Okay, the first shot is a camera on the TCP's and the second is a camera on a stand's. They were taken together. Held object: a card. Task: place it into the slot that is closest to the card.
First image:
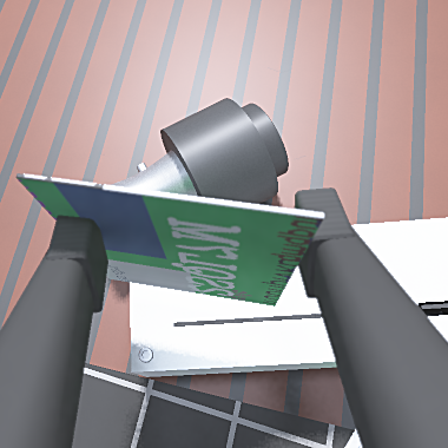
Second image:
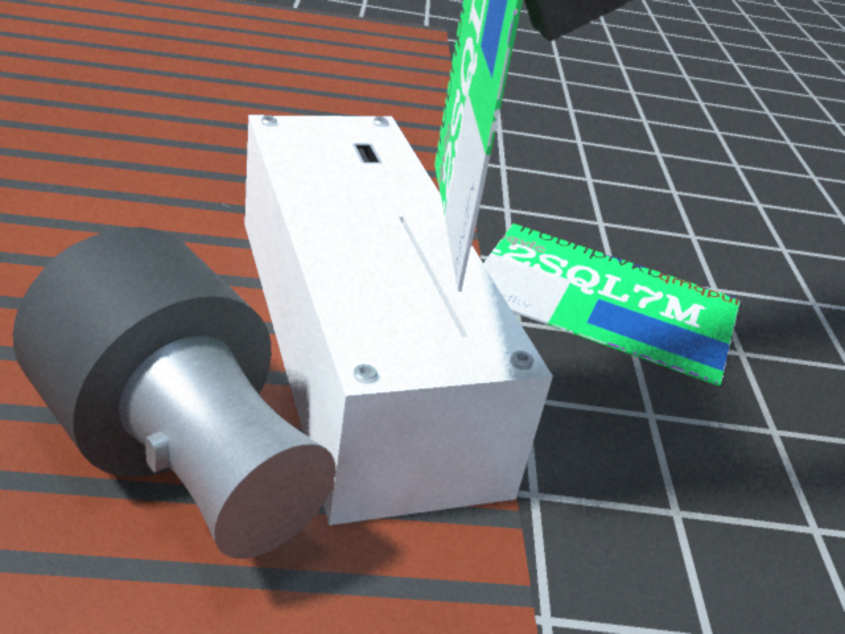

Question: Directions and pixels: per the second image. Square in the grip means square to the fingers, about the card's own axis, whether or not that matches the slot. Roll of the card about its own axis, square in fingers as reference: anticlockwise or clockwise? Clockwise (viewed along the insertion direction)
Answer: Clockwise
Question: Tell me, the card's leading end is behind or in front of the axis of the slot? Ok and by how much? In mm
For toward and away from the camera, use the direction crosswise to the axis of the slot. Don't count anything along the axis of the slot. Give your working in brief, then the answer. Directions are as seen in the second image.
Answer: Tip at (446, 221), slot at (430, 271)
Gap along the axis ≈ 26.6 mm
Pushed straight in, it lands at (428, 318)
Its miss has a component of 46.1 px toward the viewer
Scale that way ≈ 2.28 px/mm
Offset = 46.1 / 2.28 = 20.2 mm
Final answer: 20.2 mm in front
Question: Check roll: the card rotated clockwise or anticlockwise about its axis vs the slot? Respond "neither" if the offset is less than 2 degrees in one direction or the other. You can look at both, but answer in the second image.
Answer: Clockwise
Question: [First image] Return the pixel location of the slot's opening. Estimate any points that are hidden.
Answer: (248, 320)
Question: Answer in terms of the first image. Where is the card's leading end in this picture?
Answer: (190, 291)
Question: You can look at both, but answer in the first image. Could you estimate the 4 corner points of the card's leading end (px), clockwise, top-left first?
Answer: (114, 277), (270, 303), (270, 305), (113, 279)
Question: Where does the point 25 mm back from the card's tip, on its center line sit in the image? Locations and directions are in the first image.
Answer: (184, 273)
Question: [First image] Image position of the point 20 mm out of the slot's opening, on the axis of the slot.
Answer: (251, 311)
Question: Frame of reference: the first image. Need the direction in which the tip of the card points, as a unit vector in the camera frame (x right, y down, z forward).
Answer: [0.12, 0.42, 0.90]
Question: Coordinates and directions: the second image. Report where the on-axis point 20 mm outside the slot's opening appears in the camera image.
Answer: (442, 203)
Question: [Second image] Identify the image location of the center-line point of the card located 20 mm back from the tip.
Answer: (462, 138)
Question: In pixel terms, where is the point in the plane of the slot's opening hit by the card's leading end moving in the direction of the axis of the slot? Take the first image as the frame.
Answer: (194, 305)
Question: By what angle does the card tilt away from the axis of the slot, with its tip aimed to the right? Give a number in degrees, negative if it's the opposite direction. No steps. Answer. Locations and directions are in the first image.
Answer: 0
